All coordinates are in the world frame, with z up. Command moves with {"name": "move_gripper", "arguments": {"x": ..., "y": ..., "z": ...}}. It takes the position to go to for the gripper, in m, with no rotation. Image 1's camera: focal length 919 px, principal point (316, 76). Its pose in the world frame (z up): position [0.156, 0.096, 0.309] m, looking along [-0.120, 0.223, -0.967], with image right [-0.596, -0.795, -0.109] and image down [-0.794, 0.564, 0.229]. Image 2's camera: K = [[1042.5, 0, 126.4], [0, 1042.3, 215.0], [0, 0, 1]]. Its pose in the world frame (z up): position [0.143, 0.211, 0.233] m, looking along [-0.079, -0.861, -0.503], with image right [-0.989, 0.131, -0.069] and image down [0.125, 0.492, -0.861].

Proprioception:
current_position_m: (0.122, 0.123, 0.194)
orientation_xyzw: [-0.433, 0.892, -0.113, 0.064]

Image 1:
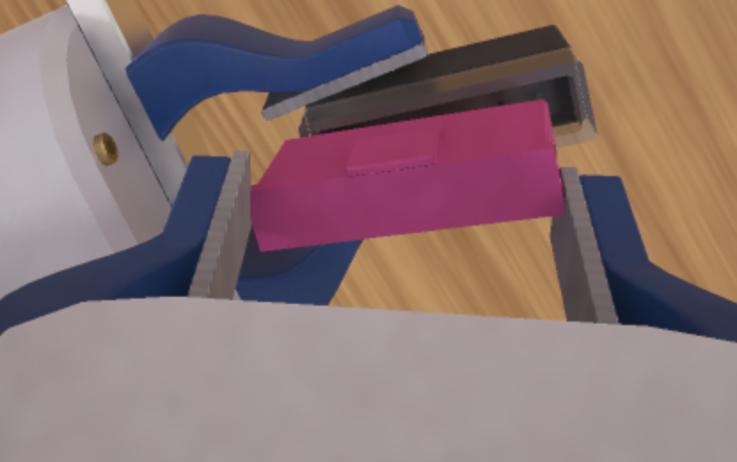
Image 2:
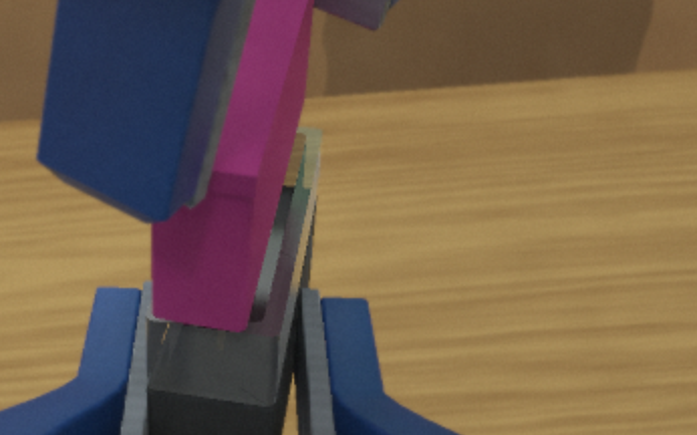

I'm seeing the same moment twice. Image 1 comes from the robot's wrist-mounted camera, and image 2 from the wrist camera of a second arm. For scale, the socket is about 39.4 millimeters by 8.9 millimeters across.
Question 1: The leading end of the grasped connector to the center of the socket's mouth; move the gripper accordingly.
{"name": "move_gripper", "arguments": {"x": 0.120, "y": 0.119, "z": 0.190}}
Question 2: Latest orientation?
[-0.433, 0.892, -0.113, 0.064]
